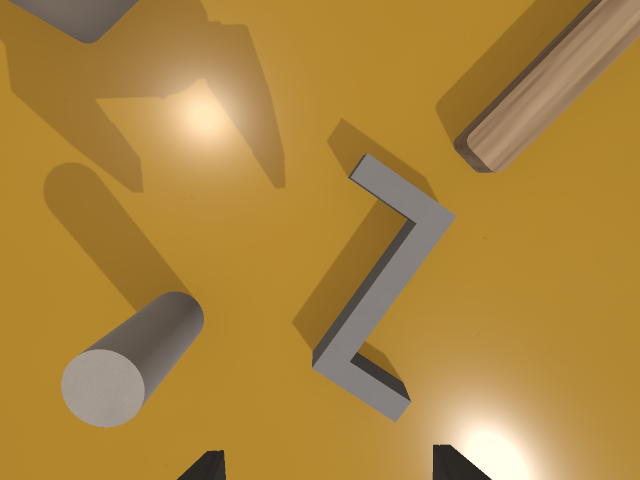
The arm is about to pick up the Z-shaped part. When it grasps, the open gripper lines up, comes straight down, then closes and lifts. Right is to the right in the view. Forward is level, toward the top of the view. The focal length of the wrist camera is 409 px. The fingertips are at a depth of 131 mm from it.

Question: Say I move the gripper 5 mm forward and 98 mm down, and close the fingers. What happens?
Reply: It's held firmly, and lifts cleanly.
